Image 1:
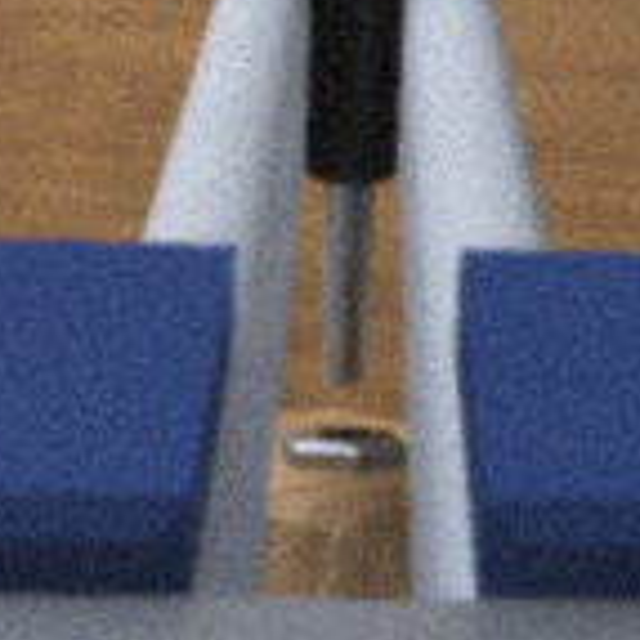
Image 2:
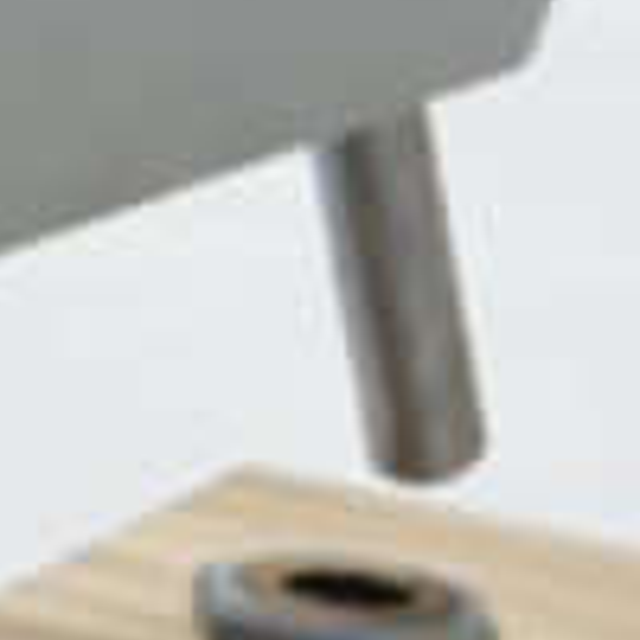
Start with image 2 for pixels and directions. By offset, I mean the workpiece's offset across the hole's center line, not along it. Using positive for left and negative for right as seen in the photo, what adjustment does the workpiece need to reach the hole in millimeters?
+2.1 mm
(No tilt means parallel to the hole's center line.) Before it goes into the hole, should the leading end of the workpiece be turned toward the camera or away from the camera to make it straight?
toward
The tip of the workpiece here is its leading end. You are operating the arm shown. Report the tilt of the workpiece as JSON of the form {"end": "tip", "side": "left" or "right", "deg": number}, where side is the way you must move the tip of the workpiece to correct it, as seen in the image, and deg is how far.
{"end": "tip", "side": "left", "deg": 16}
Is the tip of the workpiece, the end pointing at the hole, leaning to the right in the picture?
Yes
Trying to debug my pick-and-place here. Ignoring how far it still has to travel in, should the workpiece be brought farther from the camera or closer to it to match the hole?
Closer
